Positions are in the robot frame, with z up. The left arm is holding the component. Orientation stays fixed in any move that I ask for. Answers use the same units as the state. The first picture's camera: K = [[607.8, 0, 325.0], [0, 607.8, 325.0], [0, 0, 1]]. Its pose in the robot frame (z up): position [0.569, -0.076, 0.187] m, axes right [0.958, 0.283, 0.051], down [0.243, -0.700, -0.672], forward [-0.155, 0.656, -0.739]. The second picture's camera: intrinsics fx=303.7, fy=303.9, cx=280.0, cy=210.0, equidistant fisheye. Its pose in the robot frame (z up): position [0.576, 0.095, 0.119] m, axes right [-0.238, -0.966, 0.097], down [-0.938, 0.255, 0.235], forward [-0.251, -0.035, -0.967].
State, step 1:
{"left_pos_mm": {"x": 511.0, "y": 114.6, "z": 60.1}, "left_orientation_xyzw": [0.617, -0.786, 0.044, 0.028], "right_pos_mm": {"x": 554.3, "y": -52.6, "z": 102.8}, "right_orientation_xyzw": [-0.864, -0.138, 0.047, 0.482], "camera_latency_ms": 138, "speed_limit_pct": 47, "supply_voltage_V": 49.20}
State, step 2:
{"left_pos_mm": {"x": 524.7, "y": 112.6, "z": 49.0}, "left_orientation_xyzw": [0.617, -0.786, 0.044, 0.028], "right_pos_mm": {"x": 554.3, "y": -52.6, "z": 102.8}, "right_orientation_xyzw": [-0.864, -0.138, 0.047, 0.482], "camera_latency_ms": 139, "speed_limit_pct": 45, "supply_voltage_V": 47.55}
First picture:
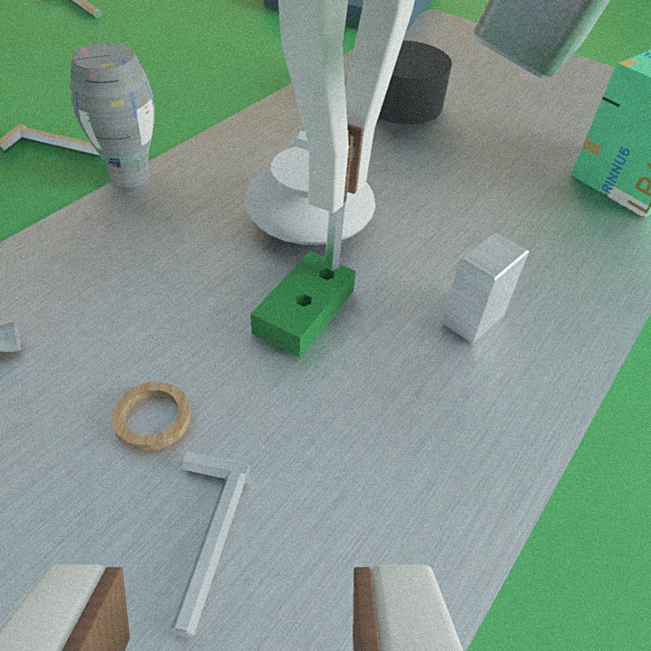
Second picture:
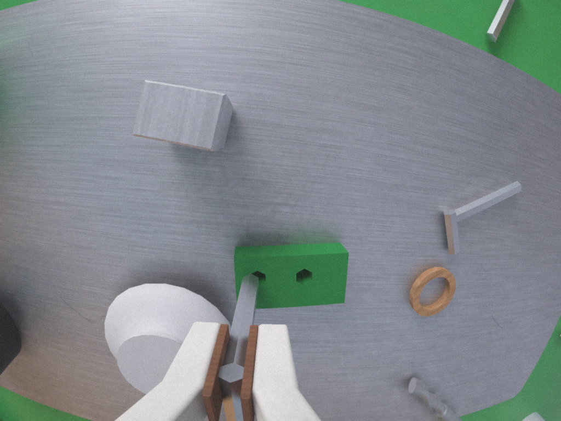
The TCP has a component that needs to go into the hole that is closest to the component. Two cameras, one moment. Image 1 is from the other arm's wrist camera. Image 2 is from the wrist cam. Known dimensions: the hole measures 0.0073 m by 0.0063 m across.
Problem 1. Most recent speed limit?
45%

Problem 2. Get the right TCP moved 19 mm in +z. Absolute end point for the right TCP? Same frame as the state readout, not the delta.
{"x": 554.3, "y": -52.6, "z": 121.8}

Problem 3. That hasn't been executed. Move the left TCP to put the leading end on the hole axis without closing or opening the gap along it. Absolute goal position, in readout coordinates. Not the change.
{"x": 523.4, "y": 110.3, "z": 49.0}
